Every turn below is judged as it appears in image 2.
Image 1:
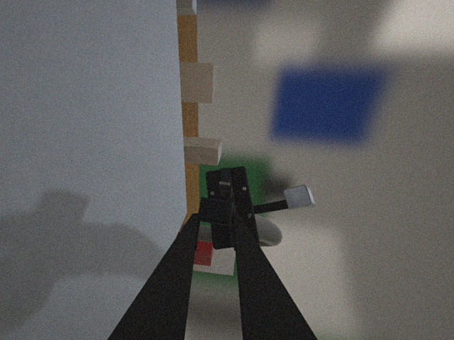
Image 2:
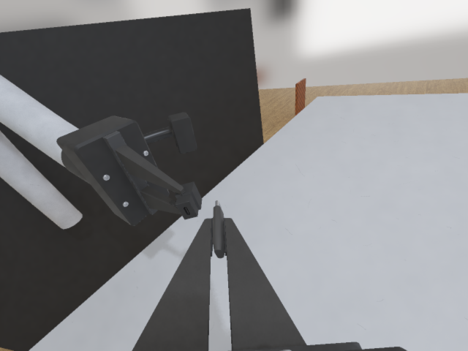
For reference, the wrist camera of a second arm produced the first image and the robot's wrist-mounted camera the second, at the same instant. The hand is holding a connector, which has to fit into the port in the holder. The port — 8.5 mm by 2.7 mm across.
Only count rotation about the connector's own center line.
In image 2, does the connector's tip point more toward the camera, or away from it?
Away
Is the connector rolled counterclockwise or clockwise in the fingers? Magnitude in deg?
Counterclockwise, 19°
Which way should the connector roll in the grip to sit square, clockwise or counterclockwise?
Clockwise
